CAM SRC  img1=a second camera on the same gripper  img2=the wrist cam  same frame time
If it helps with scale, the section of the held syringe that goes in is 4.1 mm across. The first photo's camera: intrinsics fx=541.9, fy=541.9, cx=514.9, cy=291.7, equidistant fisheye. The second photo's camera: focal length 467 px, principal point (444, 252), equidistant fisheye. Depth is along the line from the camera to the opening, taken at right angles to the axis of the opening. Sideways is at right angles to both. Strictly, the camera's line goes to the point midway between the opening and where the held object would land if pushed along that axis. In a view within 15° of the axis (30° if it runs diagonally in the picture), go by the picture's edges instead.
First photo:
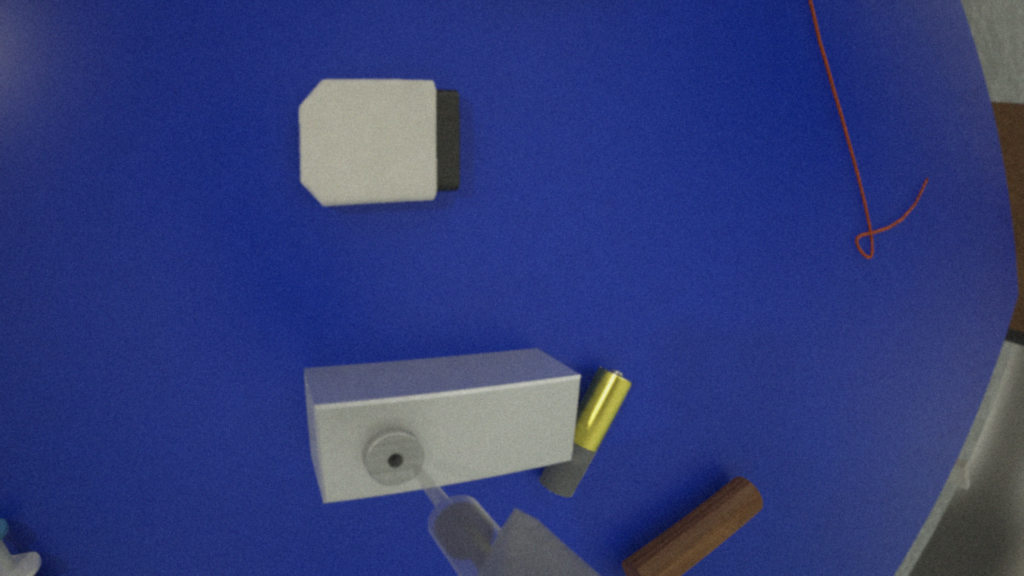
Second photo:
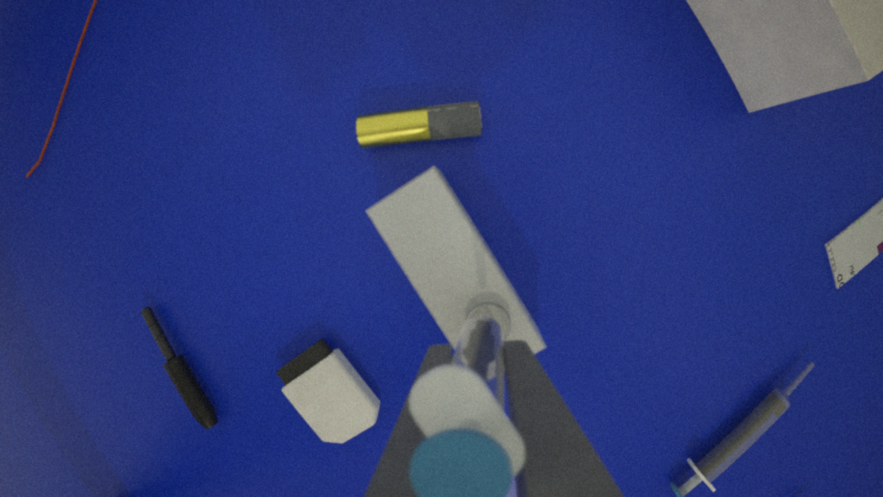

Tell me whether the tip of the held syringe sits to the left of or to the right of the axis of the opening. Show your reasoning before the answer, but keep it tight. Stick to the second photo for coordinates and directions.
Leading end at (484, 316), opening at (488, 326)
Gap along the axis ≈ 5.0 mm
Pushed straight in, it lands at (484, 313)
Its miss has a component of 2.8 px to the left
Scale that way ≈ 2.76 px/mm
Offset = 2.8 / 2.76 = 1.0 mm
Answer: Left

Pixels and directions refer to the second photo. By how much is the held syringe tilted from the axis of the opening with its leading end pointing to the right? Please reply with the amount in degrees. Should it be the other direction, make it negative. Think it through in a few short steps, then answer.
Leading end at (484, 316)
50 mm back along its center line: (477, 367)
If it were straight, that would be at (488, 367)
The difference has a component of 10.5 px to the left
At about 4.05 px/mm, that's 10.5 / 4.05 = 2.6 mm
Its rear end leans asin(2.6 / 50) = 3° that way, so its leading end points to the right
Answer: 3

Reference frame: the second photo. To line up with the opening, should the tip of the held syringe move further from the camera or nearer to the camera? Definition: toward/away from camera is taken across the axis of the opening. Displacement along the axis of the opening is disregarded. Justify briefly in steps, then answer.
The second photo: leading end at (484, 316), opening at (488, 326)
The first photo: leading end at (418, 471), opening at (395, 460)
Let g be the gap along the axis, d the offset away from the second photo's camera, and s the offset to the right in the second photo
s ≈ -1.0 mm
In the second photo it looks -3.5 mm out along the axis: 0.28 g + 0.96 d + 0.01 s = -3.5
In the first photo it looks 5.4 mm out along the axis: 0.54 g - 0.64 d + 0.55 s = 5.4
Solving: g = 5.0 mm, d = -5.1 mm
Answer: Further

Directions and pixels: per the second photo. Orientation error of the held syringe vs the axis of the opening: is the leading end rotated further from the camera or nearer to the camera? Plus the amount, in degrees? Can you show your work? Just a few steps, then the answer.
If it were straight, the held syringe would be seen about 15° from end-on
It's seen about 15° from end-on
Its rear end leans 15 - 15 = 0°
Answer: 0 degrees
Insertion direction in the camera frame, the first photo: [-0.44, -0.21, 0.87]
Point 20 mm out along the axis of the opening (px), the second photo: (490, 343)
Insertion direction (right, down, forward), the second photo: [0.07, -0.12, 0.99]
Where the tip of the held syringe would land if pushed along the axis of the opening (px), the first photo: (413, 462)

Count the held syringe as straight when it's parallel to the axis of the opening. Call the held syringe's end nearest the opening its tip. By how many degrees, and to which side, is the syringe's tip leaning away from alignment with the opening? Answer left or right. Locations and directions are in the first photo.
3 degrees, left

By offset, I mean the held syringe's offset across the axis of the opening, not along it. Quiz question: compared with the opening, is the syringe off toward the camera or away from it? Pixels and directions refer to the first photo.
Away from it

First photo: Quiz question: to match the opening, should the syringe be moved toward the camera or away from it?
Toward it
